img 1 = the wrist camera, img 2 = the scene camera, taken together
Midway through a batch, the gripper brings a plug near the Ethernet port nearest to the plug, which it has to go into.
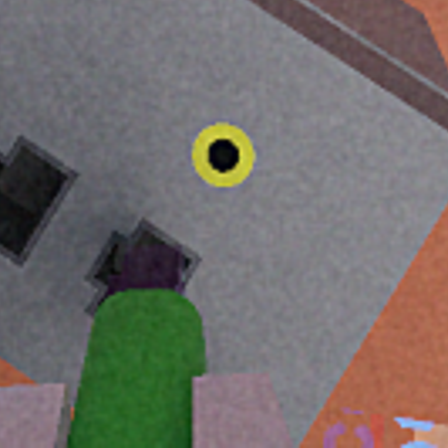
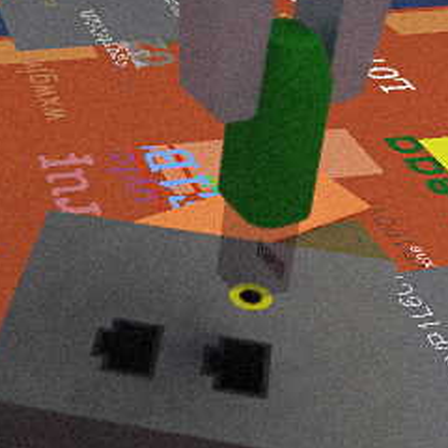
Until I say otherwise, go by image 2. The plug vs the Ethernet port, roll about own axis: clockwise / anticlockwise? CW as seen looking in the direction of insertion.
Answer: Anticlockwise

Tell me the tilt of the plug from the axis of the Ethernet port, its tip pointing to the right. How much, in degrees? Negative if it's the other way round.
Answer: -1

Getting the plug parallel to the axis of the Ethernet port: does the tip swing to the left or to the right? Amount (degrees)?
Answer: 1 deg right

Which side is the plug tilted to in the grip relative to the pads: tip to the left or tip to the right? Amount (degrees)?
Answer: 2 deg right

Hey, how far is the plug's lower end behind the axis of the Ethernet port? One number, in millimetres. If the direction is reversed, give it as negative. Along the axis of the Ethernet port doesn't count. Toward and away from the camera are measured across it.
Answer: 5.6

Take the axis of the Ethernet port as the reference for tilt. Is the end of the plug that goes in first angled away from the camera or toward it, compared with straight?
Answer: away

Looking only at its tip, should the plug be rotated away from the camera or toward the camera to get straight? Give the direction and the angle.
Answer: Toward the camera, 2°
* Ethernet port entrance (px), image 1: [143, 285]
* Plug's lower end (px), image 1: [158, 293]
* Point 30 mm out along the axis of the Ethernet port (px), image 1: [124, 396]
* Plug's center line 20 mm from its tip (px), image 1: [147, 380]
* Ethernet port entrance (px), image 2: [242, 366]
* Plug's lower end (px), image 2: [252, 275]
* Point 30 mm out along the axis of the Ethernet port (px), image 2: [260, 215]
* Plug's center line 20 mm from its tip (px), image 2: [267, 175]
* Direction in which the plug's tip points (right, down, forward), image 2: [-0.05, 0.89, 0.44]
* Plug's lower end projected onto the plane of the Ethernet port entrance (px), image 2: [244, 344]
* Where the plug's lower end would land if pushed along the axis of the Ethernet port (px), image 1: [165, 246]

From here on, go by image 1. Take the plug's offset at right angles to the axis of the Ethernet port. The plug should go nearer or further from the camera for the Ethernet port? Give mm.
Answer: Further, 5.2 mm.

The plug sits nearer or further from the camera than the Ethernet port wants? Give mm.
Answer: Nearer, 5.2 mm.
